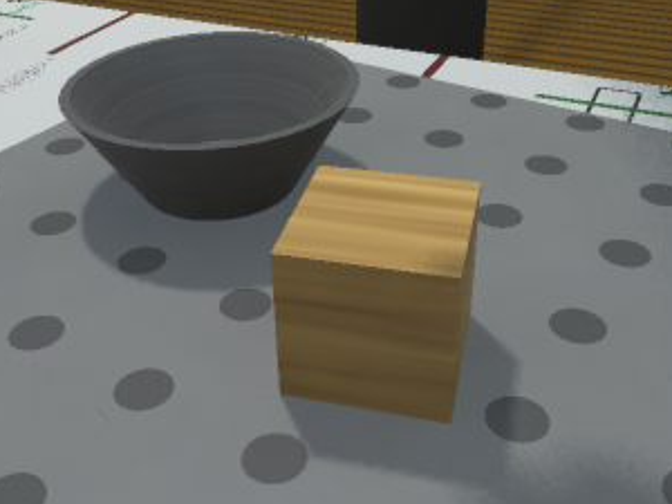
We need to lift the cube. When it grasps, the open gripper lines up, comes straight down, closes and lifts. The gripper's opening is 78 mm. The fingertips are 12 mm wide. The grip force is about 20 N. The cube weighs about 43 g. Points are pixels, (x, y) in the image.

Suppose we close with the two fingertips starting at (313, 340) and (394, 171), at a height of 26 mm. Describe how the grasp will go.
It's held firmly, and lifts cleanly.
